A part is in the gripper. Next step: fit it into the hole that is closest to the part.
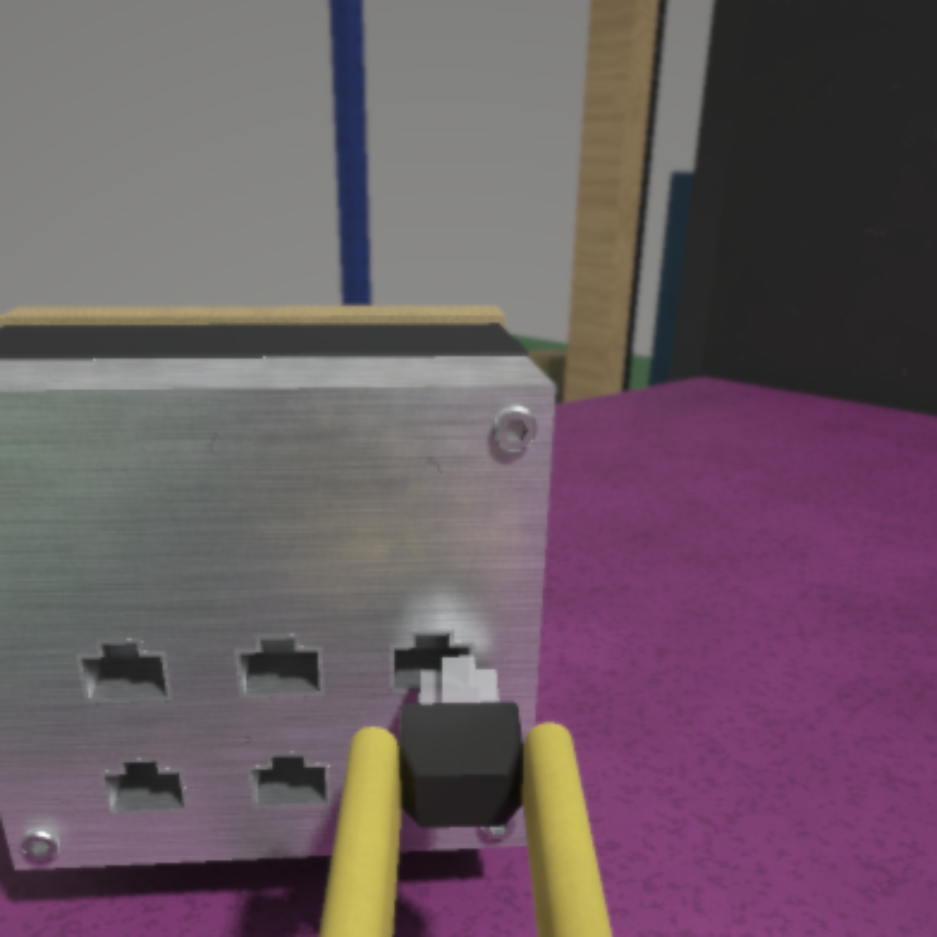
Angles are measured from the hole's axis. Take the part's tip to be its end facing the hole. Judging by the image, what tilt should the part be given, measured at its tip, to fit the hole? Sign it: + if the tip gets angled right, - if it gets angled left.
-5°

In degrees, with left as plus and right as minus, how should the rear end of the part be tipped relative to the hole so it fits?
-5°

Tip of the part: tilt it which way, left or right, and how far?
5° to the left

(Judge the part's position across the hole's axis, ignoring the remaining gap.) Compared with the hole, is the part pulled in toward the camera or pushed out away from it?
Pushed out

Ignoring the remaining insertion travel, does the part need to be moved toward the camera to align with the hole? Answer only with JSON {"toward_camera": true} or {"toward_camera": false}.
{"toward_camera": true}

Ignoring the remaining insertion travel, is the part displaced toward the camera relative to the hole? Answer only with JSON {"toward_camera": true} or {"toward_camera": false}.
{"toward_camera": false}

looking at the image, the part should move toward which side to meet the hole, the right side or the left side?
the left side

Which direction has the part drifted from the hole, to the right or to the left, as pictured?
It has drifted to the right.
